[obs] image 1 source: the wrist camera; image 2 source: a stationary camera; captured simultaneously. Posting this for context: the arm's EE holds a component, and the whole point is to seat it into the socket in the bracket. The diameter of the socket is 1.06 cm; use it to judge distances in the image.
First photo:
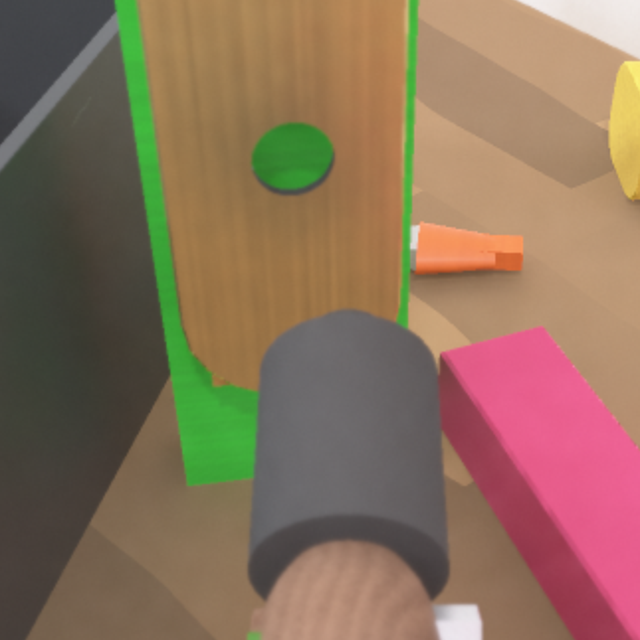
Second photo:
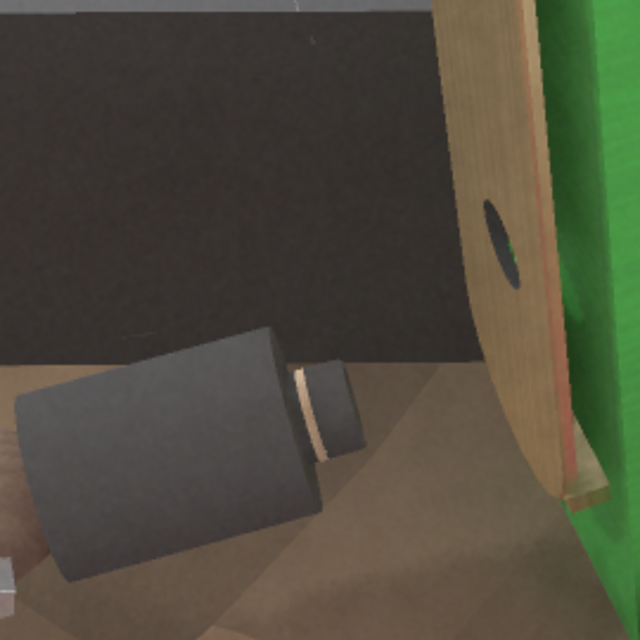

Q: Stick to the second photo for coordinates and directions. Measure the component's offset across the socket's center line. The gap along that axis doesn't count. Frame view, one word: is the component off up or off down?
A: down

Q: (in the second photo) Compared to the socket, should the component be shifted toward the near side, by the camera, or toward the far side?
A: Toward the near side, 8.2 mm.

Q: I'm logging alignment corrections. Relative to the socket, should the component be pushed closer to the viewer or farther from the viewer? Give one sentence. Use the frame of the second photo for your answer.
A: It should be pushed closer to the viewer.

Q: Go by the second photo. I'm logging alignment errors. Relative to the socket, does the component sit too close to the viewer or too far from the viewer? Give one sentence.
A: It sits too far from the viewer.

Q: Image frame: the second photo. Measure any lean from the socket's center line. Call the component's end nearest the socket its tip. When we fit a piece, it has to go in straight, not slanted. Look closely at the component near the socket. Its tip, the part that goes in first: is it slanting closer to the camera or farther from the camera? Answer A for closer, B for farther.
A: A

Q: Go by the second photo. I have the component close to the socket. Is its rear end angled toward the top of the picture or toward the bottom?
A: Top

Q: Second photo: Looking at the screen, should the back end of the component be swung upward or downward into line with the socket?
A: downward

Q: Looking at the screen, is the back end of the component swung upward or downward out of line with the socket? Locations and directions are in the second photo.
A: upward
